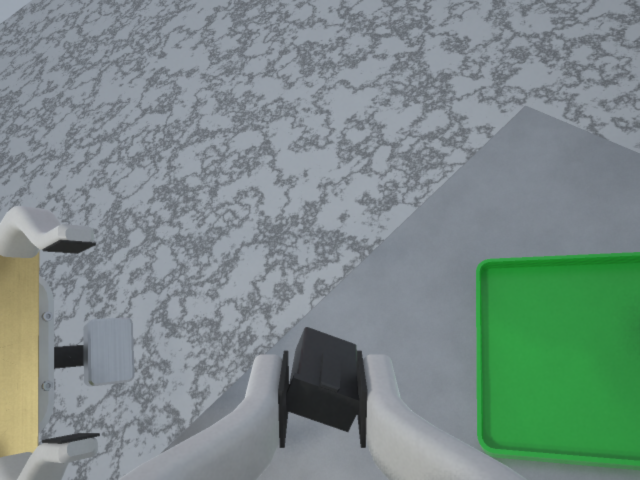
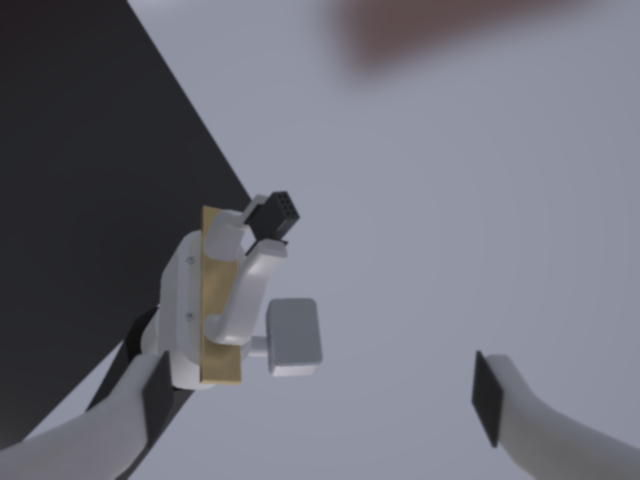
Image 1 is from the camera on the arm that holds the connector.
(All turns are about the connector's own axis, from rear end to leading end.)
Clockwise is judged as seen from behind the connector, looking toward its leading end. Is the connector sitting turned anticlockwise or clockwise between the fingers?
Clockwise
